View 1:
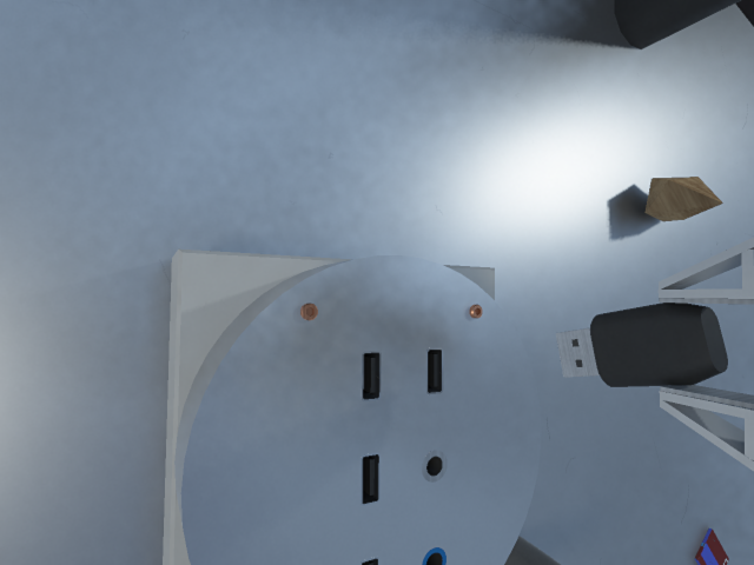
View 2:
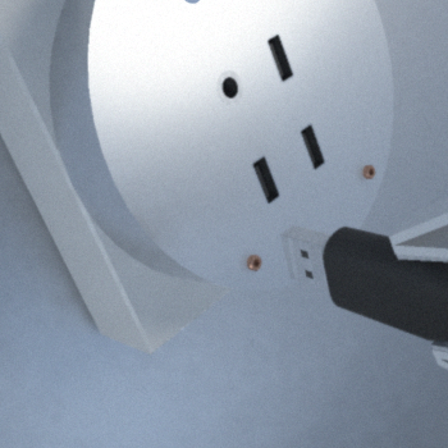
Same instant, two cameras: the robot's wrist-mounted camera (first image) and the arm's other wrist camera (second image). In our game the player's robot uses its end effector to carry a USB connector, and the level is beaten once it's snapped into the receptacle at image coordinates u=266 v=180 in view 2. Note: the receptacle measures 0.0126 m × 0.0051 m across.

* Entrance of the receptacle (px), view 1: (434, 370)
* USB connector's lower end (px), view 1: (564, 354)
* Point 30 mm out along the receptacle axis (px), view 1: (508, 388)
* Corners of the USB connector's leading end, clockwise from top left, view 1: (554, 333), (565, 332), (573, 376), (562, 377)
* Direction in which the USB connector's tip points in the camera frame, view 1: [-0.50, 0.22, 0.84]
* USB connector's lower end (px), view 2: (291, 252)
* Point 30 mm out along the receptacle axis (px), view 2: (367, 174)
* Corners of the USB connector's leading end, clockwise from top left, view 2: (279, 234), (292, 224), (303, 268), (290, 279)
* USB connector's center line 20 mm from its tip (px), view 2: (379, 278)
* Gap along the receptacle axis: 25 mm
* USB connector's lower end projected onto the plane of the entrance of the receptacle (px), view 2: (213, 245)
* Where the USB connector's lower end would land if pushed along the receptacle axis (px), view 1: (498, 346)
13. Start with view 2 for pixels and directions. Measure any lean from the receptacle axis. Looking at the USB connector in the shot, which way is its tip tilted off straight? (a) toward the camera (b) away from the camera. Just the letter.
a
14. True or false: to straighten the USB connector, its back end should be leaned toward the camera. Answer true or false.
true
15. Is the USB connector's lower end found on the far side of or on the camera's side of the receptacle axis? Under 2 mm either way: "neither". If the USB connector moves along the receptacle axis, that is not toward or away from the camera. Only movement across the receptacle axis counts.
Camera's side
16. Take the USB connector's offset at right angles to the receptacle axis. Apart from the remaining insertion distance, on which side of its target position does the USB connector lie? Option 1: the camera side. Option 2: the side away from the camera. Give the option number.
1
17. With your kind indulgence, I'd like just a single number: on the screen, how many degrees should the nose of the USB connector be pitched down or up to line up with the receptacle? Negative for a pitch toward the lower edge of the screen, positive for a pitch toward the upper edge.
-11°
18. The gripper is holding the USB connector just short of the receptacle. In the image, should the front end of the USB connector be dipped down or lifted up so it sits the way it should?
down
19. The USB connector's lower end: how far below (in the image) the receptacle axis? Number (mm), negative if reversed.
18
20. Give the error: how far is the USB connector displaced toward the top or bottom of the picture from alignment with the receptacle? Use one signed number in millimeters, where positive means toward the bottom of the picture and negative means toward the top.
+18 mm
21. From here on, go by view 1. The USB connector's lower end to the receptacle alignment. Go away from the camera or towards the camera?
Towards
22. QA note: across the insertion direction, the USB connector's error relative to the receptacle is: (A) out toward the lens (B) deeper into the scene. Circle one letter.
B
